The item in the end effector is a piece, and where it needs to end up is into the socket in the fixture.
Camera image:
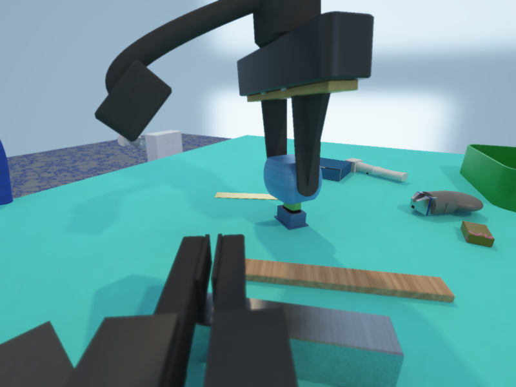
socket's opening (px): [291, 208]
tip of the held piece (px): [292, 206]
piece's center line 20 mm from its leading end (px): [291, 185]
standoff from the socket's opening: 5 mm
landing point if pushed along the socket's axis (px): [291, 211]
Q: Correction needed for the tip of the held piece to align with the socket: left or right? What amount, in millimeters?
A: 0 mm
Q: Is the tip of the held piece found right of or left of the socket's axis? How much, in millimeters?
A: 0 mm
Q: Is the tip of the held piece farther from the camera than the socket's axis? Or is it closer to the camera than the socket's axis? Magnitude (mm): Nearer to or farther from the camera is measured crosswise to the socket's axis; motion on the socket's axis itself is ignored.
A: Unclear from this view: somewhere between 11 mm closer and 1 mm closer. A closer look or another angle would help.
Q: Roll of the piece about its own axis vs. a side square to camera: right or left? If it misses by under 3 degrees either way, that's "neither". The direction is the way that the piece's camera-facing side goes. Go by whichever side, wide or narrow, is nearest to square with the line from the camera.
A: right
